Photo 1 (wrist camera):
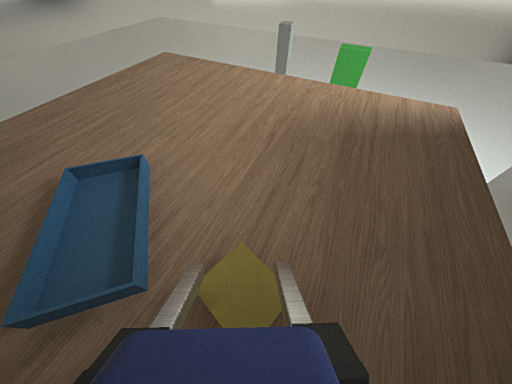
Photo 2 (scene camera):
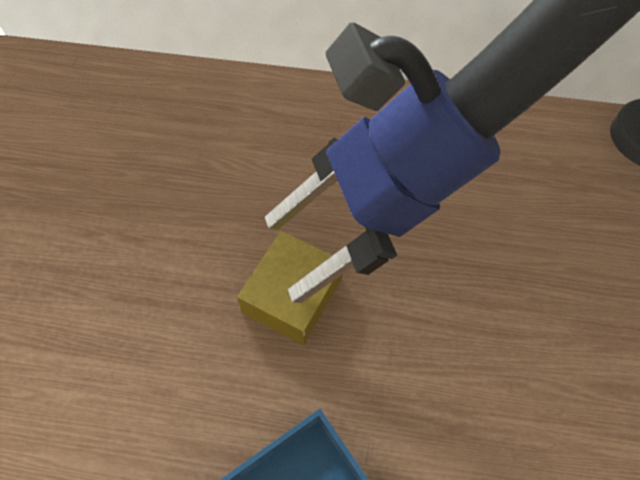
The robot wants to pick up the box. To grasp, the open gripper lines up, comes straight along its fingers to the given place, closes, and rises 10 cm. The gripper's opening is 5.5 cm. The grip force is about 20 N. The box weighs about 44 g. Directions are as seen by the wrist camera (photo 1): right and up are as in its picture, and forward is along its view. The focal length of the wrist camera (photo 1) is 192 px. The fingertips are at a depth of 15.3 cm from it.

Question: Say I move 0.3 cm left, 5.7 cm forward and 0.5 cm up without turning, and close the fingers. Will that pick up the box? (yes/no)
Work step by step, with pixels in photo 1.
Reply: Open fingertips: (215, 243) and (265, 243)
Their height above the table: 4.0 cm
Way in: clear.
The fingers overlap it by 0.3 cm from their tips.
They meet a corner or a slope.
That's too steep for friction to hold.
Answer: no

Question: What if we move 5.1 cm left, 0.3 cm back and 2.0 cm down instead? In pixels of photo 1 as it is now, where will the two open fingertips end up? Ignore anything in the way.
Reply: (138, 296) and (209, 294)

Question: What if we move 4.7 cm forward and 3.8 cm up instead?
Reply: (216, 214) and (269, 214)
